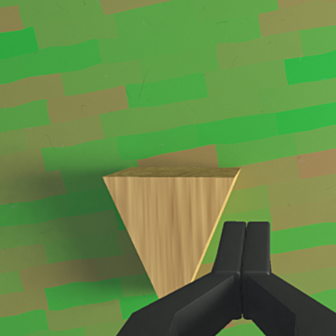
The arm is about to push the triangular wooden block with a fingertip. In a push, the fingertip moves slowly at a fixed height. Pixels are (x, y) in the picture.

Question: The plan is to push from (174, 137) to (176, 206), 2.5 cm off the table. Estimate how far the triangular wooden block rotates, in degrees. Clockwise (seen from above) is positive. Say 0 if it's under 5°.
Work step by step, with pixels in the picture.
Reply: In the picture, it goes mostly down.
The center of mass is at (179, 218).
The push's line passes through the center of mass.
Pushing down, through the center of mass, slides it with almost no turn.
Answer: 0
